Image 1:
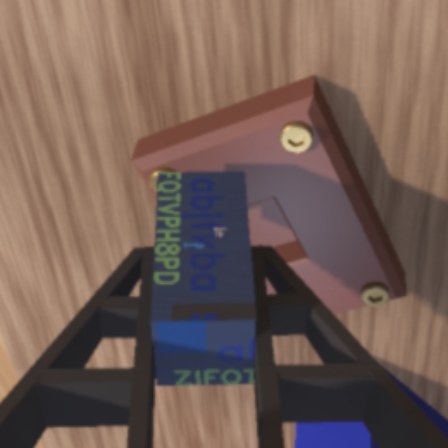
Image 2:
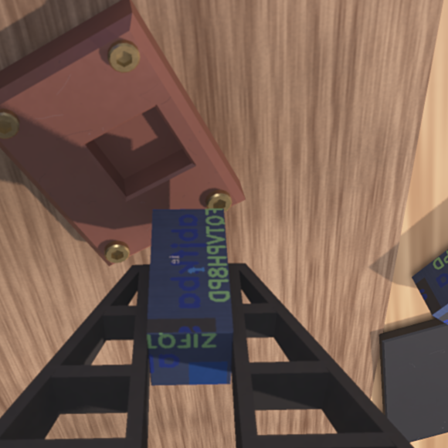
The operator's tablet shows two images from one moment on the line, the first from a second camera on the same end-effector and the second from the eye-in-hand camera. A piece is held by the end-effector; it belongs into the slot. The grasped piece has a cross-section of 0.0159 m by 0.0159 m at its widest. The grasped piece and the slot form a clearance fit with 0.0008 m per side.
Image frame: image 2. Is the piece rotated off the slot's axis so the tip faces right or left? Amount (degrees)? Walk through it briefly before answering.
Tip at [188, 235]
30 mm back along its center line: [190, 334]
If it were straight, that would be at [211, 335]
The difference has a component of 20.5 px left
At about 5.02 px/mm, that's 20.5 / 5.02 = 4.1 mm
Its back end leans asin(4.1 / 30) = 8° that way, so its tip points right
Final answer: 8° right

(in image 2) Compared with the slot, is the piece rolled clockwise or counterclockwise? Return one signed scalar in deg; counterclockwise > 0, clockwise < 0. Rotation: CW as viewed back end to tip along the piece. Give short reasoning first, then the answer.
Across its tip, its midline runs from [154, 236] to [222, 235]
Matched to the slot, that would run from [158, 247] to [219, 223]
So it's rolled about 27° clockwise
Final answer: -27

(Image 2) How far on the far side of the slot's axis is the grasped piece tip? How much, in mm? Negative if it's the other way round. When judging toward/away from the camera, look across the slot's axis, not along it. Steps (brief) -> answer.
Image 2: tip at [188, 235], slot at [140, 155]
Image 1: tip at [202, 204], slot at [252, 241]
Let g be the gap along the axis, d the offset away from image 2's camera, and s the offset to the right in image 2
s ≈ 7.2 mm
In image 2 it looks 19.6 mm out along the axis: 0.58 g + 0.81 d - 0.03 s = 19.6
In image 1 it looks -5.9 mm out along the axis: 0.66 g - 0.74 d + 0.14 s = -5.9
Solving: g = 9.4 mm, d = 17.7 mm
Final answer: 17.7

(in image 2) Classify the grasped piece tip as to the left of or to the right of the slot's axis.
Right

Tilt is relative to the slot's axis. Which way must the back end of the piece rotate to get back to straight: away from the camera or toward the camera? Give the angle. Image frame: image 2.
Away from the camera, 3°

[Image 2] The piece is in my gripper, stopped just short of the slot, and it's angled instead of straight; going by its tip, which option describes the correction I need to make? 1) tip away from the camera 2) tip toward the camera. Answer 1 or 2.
2
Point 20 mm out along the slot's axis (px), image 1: [243, 309]
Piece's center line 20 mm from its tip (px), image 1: [203, 279]
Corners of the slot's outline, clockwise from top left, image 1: [196, 223], [273, 199], [306, 259], [233, 280]
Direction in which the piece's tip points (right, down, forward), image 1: [-0.02, -0.69, 0.73]
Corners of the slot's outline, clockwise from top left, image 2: [84, 146], [155, 108], [192, 165], [126, 198]
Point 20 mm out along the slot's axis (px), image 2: [150, 214]
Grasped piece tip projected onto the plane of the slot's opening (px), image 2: [182, 209]
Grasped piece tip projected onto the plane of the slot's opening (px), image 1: [208, 174]

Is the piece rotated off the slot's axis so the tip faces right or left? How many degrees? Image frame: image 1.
8° left

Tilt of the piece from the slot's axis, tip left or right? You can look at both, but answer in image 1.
Left

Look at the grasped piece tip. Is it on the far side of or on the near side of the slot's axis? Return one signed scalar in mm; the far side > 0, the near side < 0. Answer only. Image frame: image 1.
-15.6

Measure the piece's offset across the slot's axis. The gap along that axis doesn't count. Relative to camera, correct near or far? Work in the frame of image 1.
Far
